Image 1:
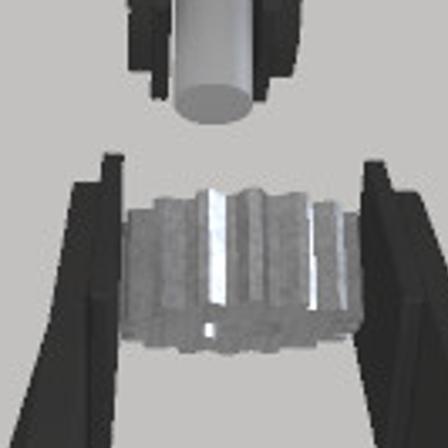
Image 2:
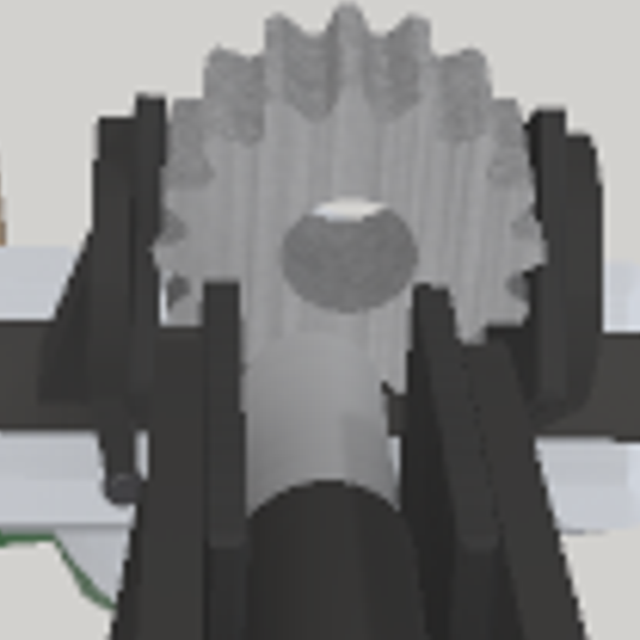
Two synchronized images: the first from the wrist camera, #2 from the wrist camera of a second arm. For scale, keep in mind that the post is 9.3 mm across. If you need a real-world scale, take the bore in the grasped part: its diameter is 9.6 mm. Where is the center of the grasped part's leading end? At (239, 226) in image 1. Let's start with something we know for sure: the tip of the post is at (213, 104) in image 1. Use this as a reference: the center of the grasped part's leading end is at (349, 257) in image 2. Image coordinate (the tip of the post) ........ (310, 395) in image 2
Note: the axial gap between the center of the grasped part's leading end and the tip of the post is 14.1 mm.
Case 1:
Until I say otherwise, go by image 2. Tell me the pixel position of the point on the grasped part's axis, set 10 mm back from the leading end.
(345, 178)
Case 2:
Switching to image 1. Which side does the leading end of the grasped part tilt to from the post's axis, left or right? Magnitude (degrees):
0.5° left
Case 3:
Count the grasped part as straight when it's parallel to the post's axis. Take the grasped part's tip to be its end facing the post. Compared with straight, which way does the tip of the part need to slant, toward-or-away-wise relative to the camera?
Away from the camera
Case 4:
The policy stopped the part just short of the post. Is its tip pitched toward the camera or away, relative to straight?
Its tip is pitched toward the camera.
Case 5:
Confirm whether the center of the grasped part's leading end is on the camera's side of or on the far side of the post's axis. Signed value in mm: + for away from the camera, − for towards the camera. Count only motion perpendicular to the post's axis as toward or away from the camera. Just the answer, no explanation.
3.3
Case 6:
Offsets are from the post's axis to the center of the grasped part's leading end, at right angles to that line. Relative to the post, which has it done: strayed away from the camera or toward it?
away
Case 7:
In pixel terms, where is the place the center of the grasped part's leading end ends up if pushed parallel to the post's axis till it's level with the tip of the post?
(238, 119)
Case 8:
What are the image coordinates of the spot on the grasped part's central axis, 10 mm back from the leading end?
(240, 313)
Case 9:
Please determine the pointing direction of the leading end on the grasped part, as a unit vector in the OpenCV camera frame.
[-0.03, -0.93, 0.37]
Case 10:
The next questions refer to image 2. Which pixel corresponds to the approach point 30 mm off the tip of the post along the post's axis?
(294, 200)
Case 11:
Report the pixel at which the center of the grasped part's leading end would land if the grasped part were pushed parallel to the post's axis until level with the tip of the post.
(361, 353)
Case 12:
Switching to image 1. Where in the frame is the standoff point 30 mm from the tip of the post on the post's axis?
(212, 349)
